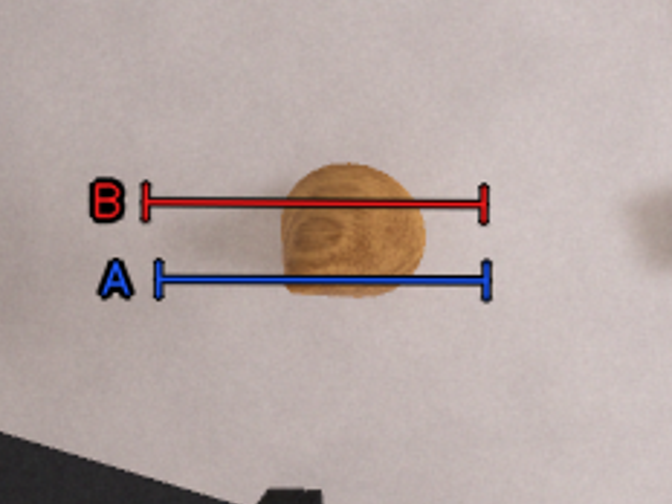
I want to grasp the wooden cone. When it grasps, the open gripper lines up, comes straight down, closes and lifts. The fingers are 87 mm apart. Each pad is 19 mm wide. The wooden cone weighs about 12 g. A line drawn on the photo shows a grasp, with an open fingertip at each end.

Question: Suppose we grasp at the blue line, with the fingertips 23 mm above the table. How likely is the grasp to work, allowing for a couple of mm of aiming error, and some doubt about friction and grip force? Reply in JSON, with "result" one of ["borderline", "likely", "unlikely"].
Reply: {"result": "likely"}
